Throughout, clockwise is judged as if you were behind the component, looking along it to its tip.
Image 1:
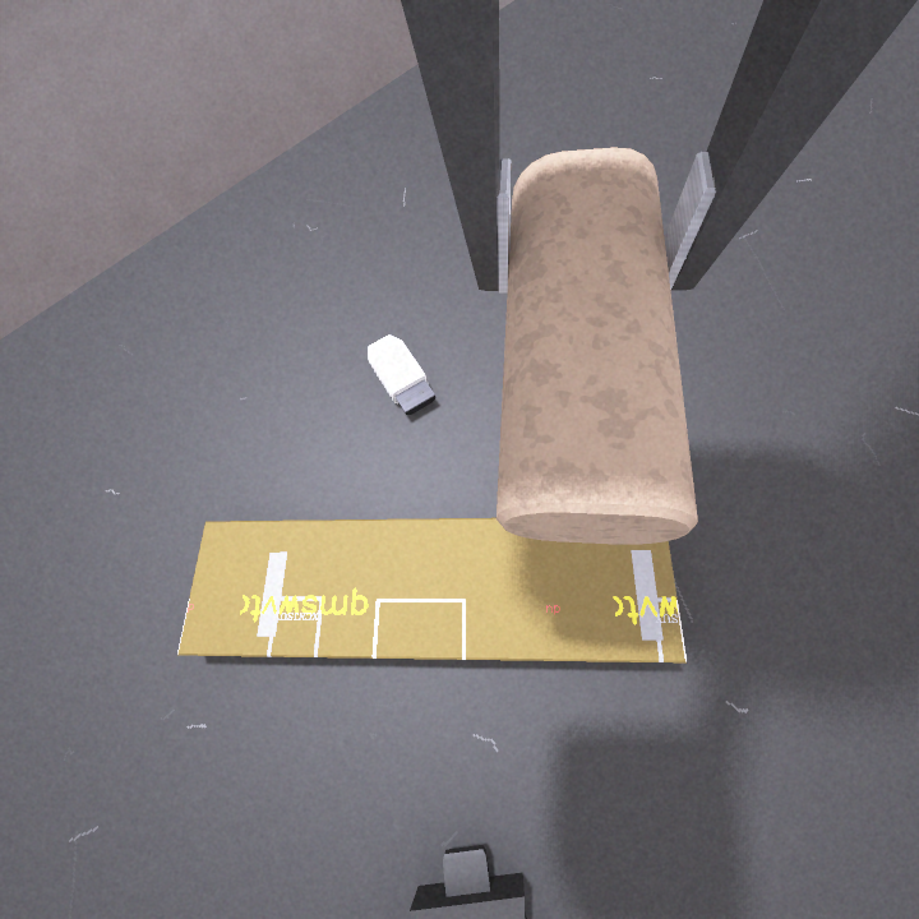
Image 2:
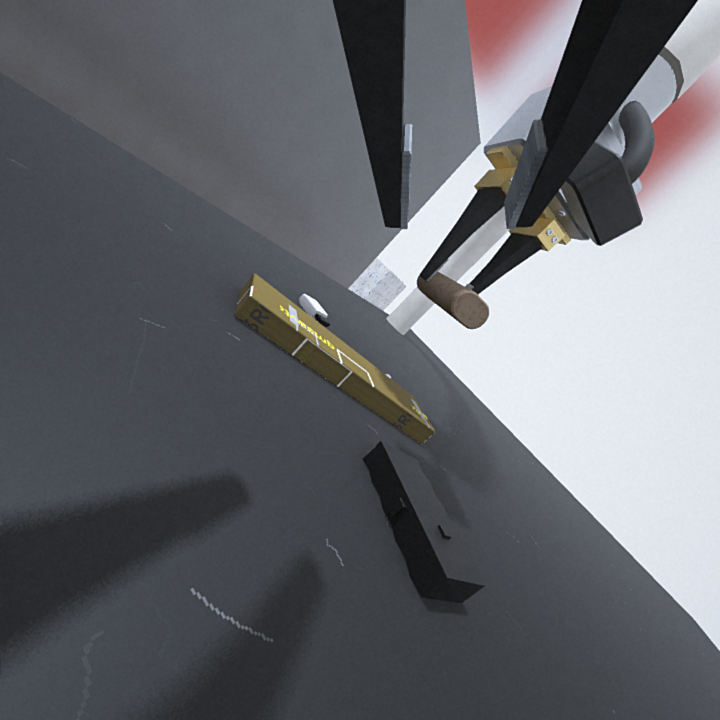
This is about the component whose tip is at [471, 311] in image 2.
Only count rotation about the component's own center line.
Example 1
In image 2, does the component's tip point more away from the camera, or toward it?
toward

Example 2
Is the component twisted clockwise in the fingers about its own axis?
yes
